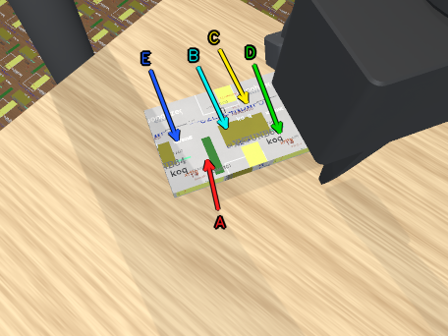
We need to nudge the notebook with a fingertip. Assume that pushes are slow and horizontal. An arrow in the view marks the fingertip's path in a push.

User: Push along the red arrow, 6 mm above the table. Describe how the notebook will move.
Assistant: It slides, and turns clockwise by about 10° (seen from above).
